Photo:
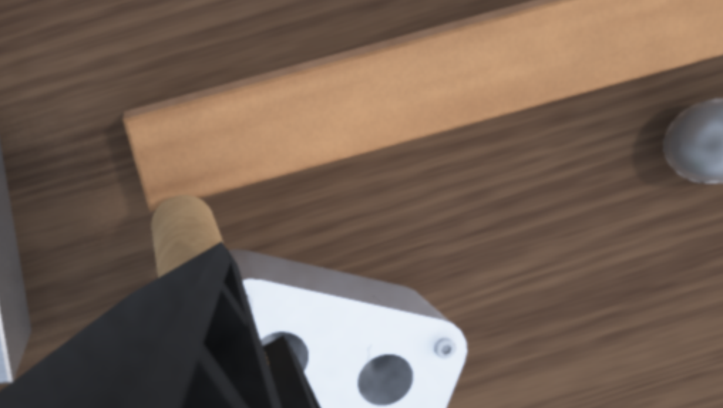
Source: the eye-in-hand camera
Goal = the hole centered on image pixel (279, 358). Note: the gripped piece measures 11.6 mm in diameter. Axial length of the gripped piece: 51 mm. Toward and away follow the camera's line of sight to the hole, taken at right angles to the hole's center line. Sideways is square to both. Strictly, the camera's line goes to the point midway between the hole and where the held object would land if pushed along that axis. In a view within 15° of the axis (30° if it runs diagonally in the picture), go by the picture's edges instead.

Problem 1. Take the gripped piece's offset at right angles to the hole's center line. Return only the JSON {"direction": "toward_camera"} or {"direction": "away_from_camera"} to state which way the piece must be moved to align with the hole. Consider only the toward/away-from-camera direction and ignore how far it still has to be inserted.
{"direction": "away_from_camera"}

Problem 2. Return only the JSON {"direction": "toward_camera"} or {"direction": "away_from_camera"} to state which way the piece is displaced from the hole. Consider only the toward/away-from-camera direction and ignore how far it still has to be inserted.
{"direction": "toward_camera"}

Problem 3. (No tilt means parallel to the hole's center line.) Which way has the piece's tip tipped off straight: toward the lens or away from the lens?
Toward the lens, by 6.5°.

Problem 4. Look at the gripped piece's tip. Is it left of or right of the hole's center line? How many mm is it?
Left, 7.9 mm

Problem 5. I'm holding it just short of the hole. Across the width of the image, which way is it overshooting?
To the left.

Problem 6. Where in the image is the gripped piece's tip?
(183, 224)

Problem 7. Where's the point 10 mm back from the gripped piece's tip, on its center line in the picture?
(188, 245)

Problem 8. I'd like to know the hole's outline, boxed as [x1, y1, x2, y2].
[250, 331, 309, 385]

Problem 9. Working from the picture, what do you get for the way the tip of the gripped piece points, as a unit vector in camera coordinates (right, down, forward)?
[-0.12, -0.42, 0.90]

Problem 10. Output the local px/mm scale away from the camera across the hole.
4.5

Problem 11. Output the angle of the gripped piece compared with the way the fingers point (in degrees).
8.5 degrees

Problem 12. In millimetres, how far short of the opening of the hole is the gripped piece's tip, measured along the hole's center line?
1.4 mm

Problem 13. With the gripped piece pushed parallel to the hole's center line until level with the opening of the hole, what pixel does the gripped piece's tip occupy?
(182, 223)

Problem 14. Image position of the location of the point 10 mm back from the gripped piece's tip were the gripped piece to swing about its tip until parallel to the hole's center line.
(186, 239)
